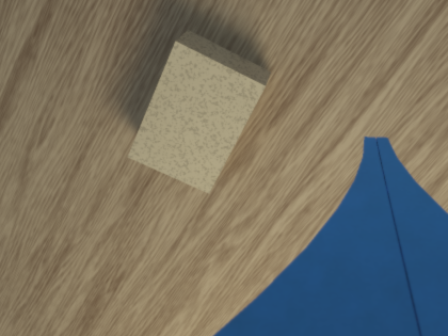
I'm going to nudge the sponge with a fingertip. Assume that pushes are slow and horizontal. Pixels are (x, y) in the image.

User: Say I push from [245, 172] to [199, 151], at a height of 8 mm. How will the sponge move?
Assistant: It slides, and turns clockwise by about 20° (seen from above).
